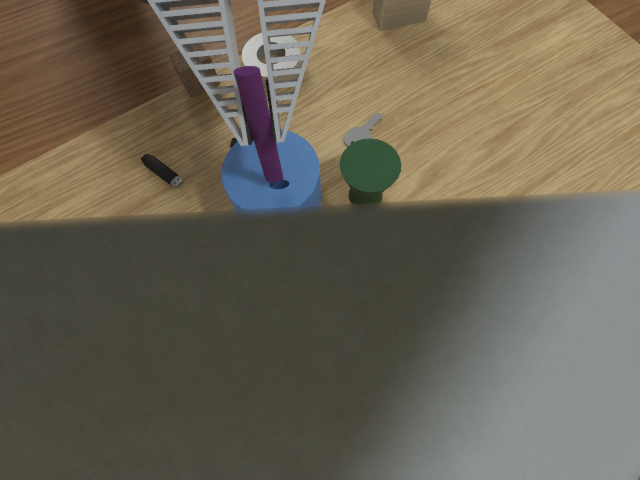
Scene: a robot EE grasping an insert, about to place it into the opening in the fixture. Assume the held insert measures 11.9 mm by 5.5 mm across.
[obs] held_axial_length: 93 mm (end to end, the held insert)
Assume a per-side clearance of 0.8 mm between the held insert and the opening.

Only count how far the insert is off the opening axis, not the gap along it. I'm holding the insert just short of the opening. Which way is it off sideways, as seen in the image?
Left.

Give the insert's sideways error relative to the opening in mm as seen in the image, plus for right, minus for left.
-2 mm

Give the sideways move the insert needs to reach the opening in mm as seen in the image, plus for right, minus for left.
+2 mm

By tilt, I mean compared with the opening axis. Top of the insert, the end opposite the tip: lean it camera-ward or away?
Camera-ward

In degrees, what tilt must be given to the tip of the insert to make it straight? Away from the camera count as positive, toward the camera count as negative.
+2°

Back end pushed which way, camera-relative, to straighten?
Toward the camera.
